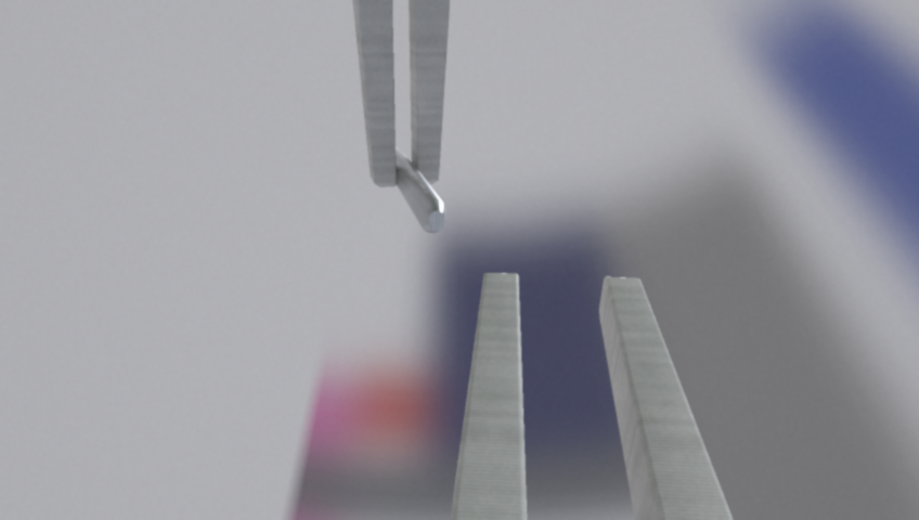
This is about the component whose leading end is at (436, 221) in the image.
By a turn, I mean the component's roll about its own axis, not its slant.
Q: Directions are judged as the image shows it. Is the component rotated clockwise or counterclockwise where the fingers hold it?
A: Clockwise
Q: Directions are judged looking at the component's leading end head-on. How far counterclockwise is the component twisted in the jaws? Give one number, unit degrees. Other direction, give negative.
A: -4
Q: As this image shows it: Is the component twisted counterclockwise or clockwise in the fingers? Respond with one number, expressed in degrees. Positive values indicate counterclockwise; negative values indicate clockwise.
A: -4
